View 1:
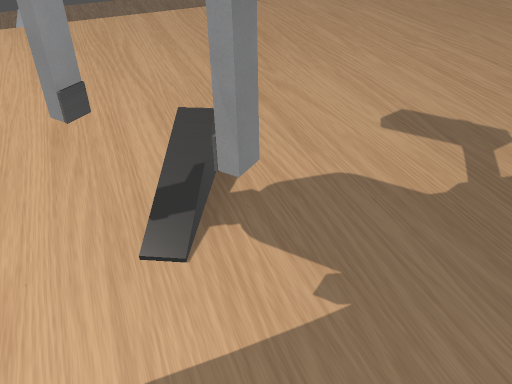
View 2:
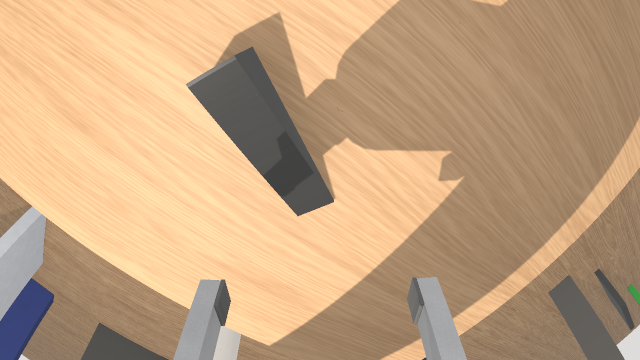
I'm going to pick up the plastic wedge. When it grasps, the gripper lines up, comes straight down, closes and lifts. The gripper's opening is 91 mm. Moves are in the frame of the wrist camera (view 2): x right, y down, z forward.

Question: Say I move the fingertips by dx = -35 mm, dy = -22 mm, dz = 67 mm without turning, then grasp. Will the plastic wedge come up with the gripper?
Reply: No.

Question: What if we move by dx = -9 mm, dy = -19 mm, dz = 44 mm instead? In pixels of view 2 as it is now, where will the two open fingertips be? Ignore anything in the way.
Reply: (232, 237) and (378, 236)

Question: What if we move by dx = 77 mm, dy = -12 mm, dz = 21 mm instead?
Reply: (375, 258) and (515, 248)

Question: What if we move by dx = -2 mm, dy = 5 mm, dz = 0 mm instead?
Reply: (225, 298) and (405, 297)

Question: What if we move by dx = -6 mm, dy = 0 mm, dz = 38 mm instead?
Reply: (236, 269) and (383, 268)

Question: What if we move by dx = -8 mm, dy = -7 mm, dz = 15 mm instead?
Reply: (220, 268) and (387, 267)

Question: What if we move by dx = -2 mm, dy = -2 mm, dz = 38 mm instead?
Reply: (242, 266) and (390, 264)

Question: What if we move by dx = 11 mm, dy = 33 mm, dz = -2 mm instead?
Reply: (252, 349) and (425, 344)
